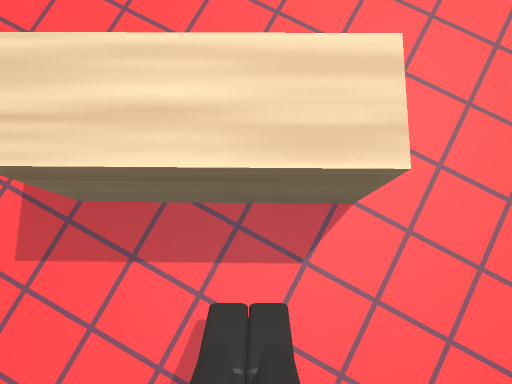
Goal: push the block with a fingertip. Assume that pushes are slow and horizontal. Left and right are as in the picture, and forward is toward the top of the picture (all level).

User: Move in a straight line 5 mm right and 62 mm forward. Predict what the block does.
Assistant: It slides, and turns counterclockwise by about 45° (seen from above).
